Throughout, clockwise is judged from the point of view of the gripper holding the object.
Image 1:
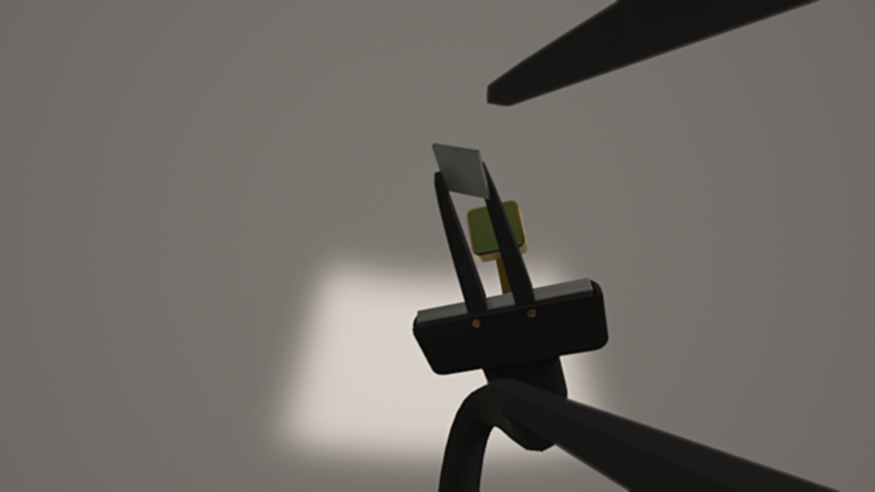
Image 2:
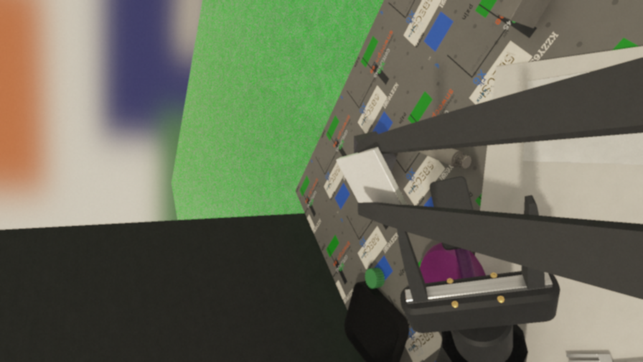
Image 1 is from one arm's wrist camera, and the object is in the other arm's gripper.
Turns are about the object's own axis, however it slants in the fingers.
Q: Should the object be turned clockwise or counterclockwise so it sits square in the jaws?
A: Clockwise
